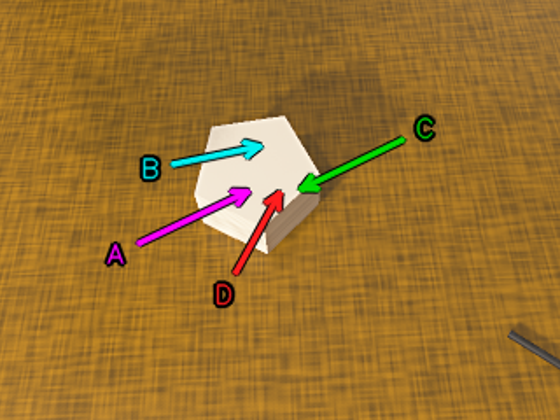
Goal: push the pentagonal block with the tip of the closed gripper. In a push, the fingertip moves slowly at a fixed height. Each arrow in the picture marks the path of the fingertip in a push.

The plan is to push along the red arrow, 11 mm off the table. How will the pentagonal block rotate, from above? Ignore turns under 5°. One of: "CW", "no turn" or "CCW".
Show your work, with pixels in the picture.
The push goes from [235, 272] to [279, 193].
In the picture, it goes mostly up.
The center of mass is at [257, 181]. Projected to the push's height, it's at [257, 186].
The push's line passes right of the center of mass.
Pushing up, right of the center of mass, turns it counterclockwise.
Answer: CCW
